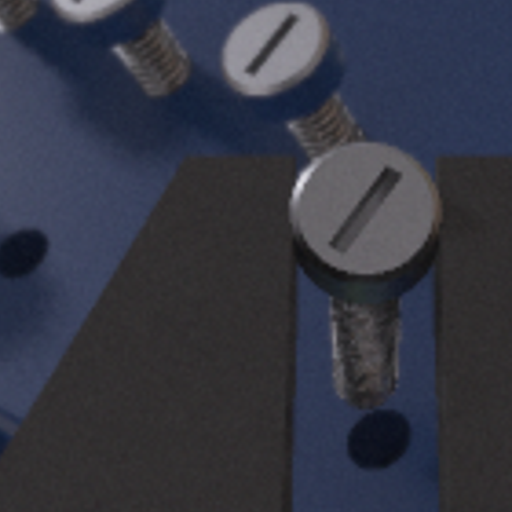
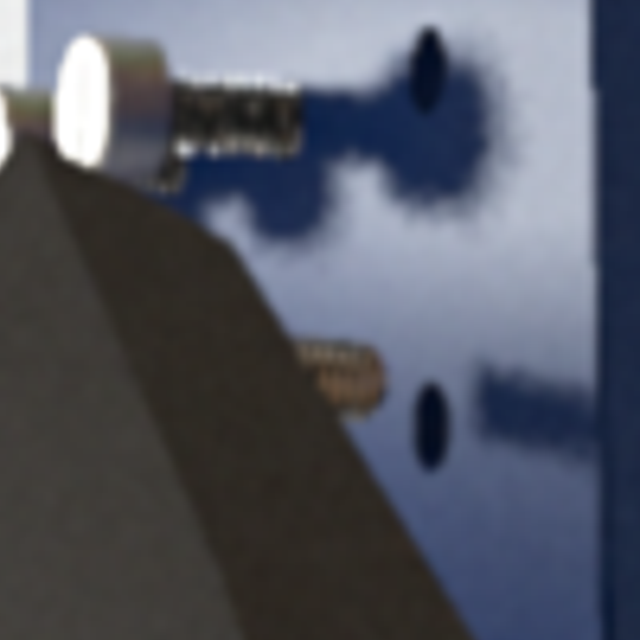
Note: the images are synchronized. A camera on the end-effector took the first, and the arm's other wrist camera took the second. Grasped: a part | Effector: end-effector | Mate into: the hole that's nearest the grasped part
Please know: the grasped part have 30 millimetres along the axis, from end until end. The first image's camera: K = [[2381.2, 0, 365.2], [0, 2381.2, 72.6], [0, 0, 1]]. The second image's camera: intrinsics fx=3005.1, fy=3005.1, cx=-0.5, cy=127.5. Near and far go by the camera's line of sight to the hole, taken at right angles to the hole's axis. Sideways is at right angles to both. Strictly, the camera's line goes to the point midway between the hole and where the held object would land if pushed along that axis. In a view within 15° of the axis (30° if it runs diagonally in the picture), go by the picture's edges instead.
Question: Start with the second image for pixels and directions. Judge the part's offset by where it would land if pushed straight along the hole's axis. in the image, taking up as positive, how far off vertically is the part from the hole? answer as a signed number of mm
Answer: +2.0 mm
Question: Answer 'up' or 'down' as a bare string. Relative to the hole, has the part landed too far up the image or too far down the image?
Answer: up
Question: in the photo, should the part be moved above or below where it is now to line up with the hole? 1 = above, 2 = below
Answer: 2
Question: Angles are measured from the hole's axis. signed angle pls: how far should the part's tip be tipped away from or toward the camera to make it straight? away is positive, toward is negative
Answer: -25.8°
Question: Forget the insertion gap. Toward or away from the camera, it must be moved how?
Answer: Toward the camera
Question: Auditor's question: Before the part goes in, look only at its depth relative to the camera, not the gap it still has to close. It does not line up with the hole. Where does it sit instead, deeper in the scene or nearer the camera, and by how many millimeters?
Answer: Deeper in the scene, 1.3 mm
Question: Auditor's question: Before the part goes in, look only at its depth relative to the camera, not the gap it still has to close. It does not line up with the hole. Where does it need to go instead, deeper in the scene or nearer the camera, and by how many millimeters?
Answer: Nearer the camera, 1.3 mm
